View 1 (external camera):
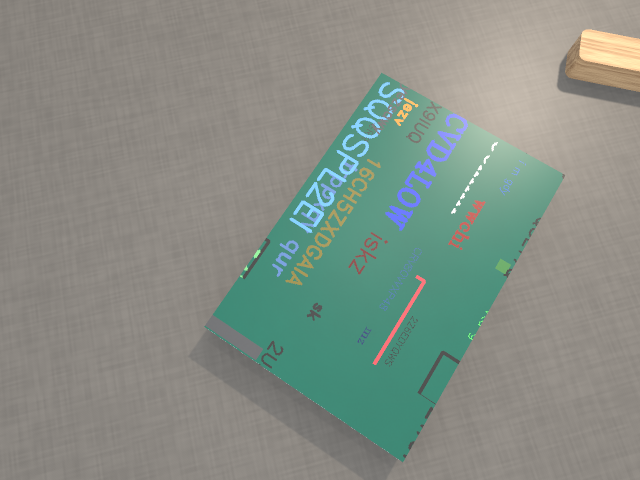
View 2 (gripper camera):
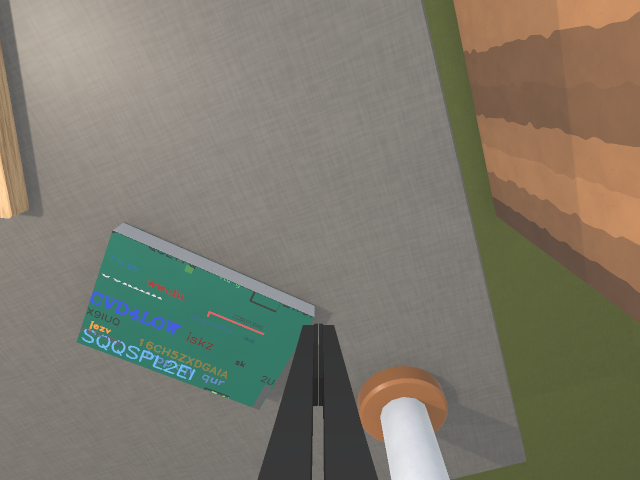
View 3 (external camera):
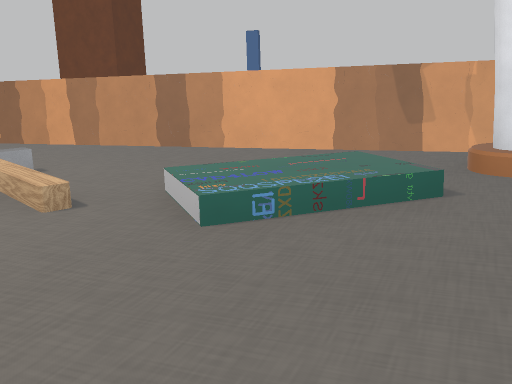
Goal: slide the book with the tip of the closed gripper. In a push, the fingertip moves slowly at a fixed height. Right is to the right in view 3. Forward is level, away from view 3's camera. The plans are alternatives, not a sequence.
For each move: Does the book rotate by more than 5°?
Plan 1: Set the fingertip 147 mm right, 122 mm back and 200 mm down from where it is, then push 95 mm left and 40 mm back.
No.
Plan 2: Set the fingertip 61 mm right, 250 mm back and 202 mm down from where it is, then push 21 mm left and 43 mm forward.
No.
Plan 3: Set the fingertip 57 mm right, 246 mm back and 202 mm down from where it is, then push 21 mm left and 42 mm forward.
No.
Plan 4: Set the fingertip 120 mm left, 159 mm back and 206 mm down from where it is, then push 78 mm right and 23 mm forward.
Yes.
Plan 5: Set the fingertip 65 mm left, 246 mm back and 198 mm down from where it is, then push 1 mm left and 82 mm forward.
Yes.
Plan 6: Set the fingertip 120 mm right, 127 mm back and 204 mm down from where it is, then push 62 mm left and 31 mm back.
No.
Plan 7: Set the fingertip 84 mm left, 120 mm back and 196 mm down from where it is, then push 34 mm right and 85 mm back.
Yes.
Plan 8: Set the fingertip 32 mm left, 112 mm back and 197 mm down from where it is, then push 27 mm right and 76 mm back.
Yes.
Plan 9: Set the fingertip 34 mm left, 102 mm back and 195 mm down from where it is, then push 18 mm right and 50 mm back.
Yes.
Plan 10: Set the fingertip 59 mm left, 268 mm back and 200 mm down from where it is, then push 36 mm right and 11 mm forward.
Yes.
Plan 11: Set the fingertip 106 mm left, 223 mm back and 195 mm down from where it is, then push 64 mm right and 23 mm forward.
No.
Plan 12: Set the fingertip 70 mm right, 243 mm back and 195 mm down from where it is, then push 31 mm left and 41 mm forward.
No.
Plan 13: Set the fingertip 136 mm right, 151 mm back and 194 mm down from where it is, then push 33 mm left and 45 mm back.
Yes.
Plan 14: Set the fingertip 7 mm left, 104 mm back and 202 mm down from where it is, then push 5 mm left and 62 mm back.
Yes.
